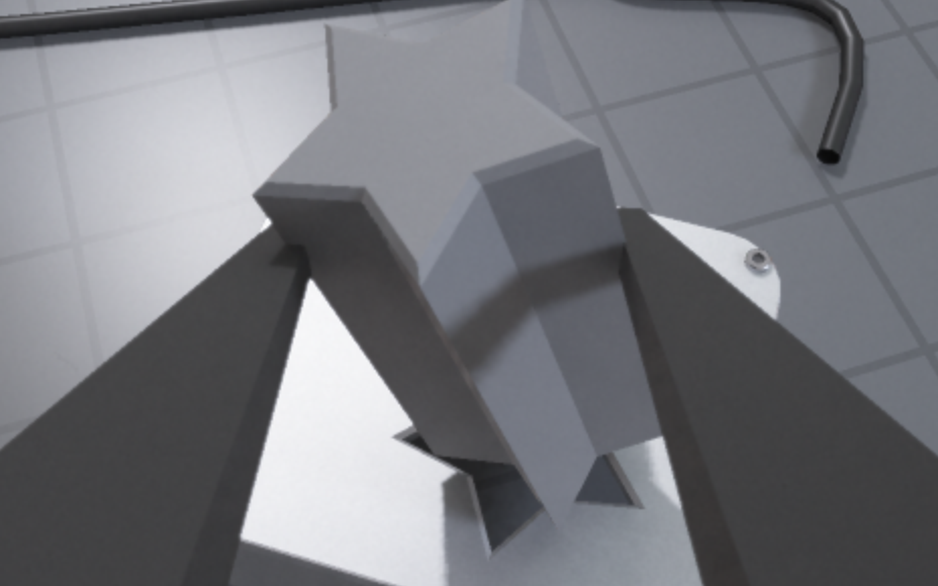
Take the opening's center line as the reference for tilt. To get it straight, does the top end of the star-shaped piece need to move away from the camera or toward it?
Away
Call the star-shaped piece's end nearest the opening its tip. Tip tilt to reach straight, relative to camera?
6° toward the camera.
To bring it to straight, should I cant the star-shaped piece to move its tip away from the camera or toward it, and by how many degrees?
Tip toward the camera, 6°
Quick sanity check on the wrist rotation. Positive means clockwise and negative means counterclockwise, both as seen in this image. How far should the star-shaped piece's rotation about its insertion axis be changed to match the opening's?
17°
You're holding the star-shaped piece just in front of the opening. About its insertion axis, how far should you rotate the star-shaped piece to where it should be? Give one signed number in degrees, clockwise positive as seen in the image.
+17°
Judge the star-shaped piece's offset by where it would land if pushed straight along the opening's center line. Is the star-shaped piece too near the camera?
No
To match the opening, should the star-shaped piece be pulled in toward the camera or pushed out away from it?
Pulled in
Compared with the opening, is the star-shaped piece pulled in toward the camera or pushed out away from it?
Pushed out
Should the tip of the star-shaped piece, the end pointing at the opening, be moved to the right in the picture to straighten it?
No
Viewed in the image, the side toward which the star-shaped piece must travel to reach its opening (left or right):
Left
